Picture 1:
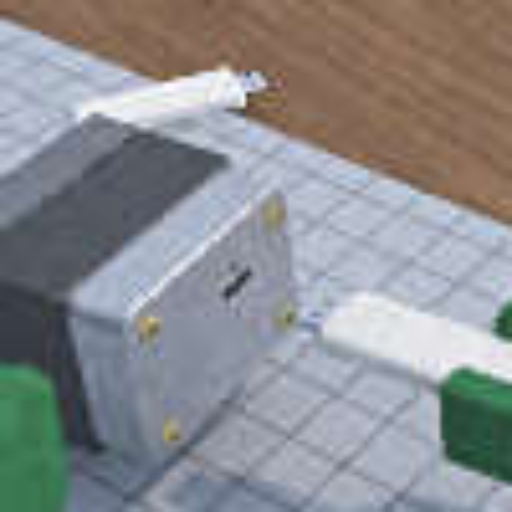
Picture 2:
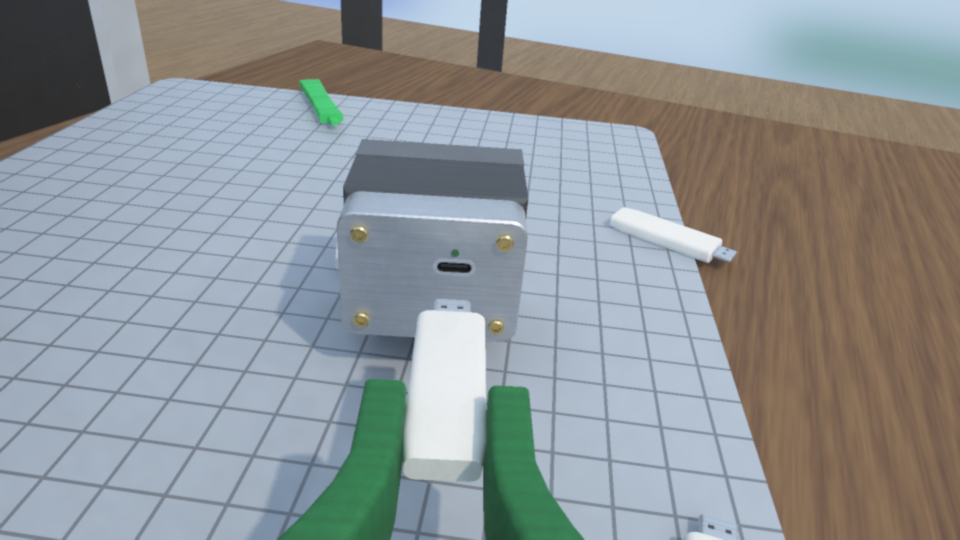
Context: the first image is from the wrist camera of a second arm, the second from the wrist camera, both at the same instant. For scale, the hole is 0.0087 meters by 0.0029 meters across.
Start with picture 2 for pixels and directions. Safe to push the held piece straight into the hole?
Yes. It's lined up and straight, so guide it straight in.
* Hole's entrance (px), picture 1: [236, 285]
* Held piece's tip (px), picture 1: [308, 309]
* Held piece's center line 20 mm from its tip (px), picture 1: [401, 342]
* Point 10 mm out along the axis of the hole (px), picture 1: [281, 300]
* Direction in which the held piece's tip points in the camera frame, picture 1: [-0.91, -0.26, 0.33]
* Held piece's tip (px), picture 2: [452, 303]
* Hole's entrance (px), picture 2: [454, 267]
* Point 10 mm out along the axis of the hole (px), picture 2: [453, 289]
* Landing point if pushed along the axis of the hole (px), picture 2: [454, 267]
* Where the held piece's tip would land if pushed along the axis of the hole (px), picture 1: [236, 284]
